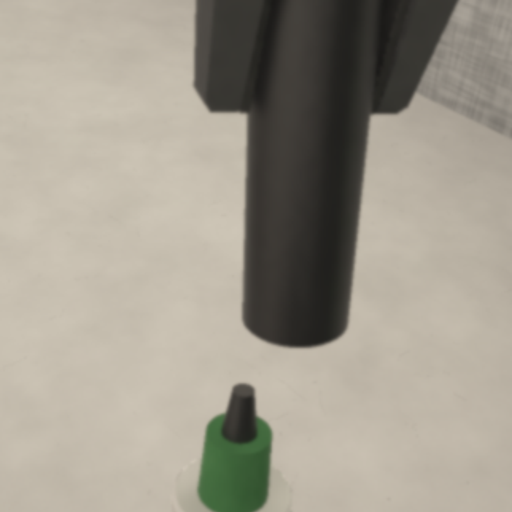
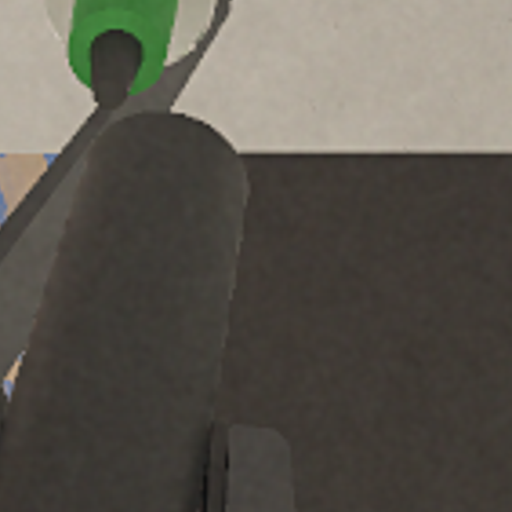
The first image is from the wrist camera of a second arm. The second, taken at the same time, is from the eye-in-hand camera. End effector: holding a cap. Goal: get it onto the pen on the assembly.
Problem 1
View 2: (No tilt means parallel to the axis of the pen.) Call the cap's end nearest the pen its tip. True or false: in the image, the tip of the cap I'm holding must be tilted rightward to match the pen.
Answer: False

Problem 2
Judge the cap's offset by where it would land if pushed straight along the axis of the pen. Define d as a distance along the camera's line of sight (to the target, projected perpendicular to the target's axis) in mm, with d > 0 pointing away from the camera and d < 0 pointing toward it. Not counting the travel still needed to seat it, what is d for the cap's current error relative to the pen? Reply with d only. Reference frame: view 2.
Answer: 0.8

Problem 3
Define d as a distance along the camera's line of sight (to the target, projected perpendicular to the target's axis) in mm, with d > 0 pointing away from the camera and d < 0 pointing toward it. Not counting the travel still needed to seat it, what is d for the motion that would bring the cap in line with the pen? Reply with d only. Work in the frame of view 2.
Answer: -0.8
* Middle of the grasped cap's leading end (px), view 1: [294, 319]
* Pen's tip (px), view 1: [243, 389]
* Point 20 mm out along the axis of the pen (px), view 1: [256, 263]
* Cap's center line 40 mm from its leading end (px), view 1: [314, 17]
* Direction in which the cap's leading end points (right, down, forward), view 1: [-0.04, 0.89, 0.46]
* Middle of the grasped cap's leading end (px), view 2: [165, 181]
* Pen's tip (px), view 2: [109, 94]
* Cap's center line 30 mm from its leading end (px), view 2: [106, 431]
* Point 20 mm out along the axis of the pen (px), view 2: [84, 226]
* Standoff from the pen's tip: 11.1 mm
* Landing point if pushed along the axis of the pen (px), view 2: [173, 111]
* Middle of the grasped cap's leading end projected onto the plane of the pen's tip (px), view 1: [286, 386]

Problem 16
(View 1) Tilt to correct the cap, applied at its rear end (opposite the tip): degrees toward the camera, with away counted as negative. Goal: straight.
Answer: -2°

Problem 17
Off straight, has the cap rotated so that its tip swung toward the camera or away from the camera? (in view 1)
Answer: Away from the camera
